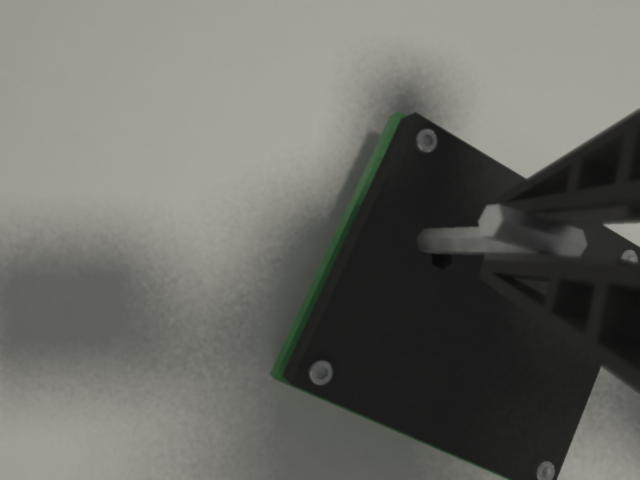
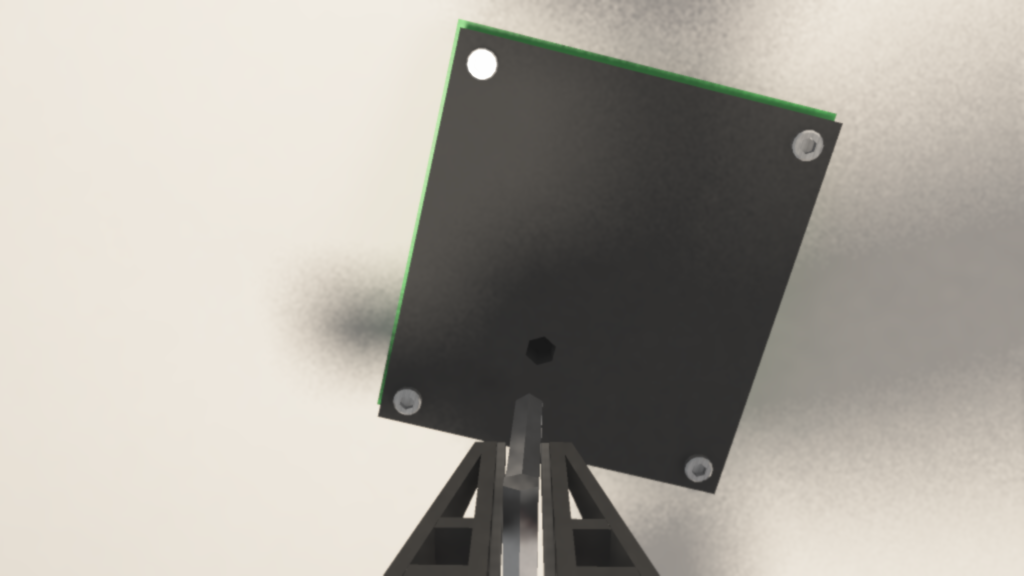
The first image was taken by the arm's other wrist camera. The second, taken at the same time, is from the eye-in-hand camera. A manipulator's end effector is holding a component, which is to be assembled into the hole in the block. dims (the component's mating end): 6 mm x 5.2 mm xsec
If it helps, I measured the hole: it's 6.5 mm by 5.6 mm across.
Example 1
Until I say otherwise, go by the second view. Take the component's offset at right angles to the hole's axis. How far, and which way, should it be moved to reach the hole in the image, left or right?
2.3 mm right
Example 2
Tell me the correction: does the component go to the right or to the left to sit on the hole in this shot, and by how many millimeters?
To the right, 2.3 millimeters
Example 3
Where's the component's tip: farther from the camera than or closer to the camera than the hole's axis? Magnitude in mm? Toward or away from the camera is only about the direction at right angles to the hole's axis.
Farther, 9.1 mm
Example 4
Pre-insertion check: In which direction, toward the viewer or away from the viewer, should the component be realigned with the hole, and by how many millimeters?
Toward the viewer, 9.1 mm
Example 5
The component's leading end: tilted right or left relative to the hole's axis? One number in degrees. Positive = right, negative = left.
1
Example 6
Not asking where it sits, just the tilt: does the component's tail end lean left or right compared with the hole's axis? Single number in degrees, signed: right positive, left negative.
-1
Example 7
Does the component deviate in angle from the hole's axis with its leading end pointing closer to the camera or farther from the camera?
Farther
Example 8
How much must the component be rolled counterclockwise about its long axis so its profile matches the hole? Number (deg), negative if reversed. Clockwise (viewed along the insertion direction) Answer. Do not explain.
-13
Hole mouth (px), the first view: [441, 257]
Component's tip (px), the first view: [426, 241]
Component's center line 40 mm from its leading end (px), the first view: [548, 241]
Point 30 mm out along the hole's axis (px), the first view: [511, 261]
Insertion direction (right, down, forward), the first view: [-0.28, 0.00, 0.96]
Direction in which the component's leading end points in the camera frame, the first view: [-0.37, 0.00, 0.93]
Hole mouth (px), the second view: [540, 350]
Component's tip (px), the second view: [529, 407]
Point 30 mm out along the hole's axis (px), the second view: [541, 411]
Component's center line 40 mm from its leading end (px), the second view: [521, 493]
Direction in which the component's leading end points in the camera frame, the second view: [0.04, -0.19, 0.98]
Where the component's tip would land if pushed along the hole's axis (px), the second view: [529, 391]
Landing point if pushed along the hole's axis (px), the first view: [411, 240]
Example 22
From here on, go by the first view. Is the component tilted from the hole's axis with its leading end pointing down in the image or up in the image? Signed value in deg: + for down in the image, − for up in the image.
0
